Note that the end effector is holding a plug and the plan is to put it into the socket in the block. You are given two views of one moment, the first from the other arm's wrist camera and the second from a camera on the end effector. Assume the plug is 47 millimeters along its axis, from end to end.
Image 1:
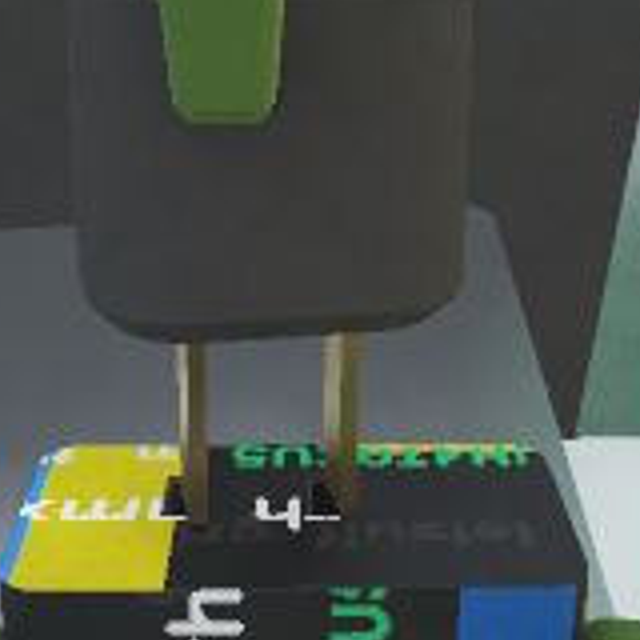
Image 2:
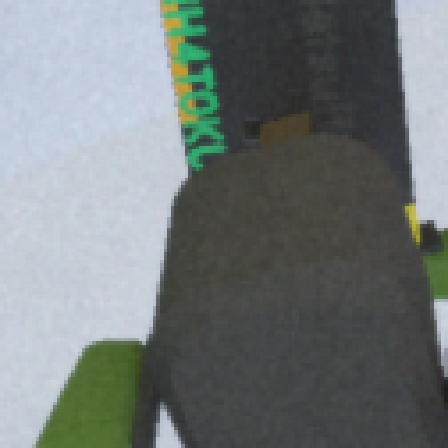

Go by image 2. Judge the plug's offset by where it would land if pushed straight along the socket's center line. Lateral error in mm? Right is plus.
3 mm
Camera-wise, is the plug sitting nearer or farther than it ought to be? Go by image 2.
nearer
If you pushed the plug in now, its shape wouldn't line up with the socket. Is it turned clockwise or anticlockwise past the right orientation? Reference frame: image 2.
It's turned anticlockwise past it.
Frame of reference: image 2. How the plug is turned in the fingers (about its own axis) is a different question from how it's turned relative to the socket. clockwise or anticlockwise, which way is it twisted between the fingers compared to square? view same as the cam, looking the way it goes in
anticlockwise
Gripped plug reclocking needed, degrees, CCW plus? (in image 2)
-17.2°
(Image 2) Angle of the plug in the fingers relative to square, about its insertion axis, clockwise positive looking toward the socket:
-17.2°
